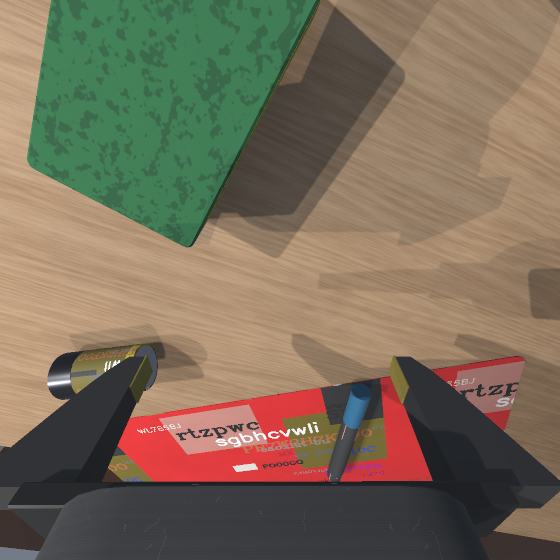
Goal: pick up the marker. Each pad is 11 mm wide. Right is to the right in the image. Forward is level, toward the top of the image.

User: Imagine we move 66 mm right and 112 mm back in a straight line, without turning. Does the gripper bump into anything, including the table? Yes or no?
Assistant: No
